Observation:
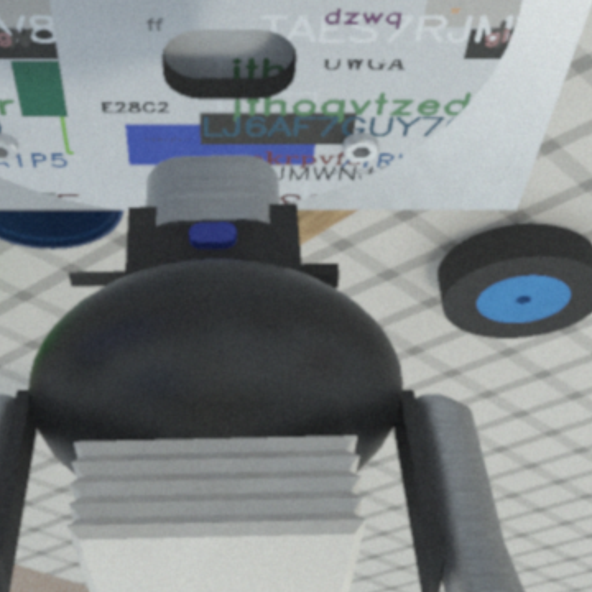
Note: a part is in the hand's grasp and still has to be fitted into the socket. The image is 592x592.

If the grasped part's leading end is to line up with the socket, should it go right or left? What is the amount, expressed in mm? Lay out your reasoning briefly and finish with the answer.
Tip at (212, 184), socket at (229, 65)
Gap along the axis ≈ 21.4 mm
Pushed straight in, it lands at (213, 67)
Its miss has a component of 16.1 px left
Scale that way ≈ 6.68 px/mm
Offset = 16.1 / 6.68 = 2.4 mm
Answer: Right, 2.4 mm
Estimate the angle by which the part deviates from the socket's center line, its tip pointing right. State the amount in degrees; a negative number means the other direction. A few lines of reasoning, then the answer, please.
Tip at (212, 184)
30 mm back along its center line: (215, 393)
If it were straight, that would be at (212, 393)
The difference has a component of 3.5 px right
At about 8.57 px/mm, that's 3.5 / 8.57 = 0.4 mm
Its rear end leans asin(0.4 / 30) = 1° that way, so its tip points left
Answer: -1
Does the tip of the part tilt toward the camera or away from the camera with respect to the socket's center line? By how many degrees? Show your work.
If it were straight, the part would be seen about 54° from end-on
It's seen about 54° from end-on
Its rear end leans 54 - 54 = 0°
Answer: 0°
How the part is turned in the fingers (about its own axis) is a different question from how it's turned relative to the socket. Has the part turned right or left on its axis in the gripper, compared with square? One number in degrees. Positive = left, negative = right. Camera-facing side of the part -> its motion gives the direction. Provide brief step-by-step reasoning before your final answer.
Across its tip, its midline runs from (150, 185) to (274, 182)
Square in the fingers, that would run from (150, 184) to (274, 183)
So it's rolled about 1° left
Answer: 1
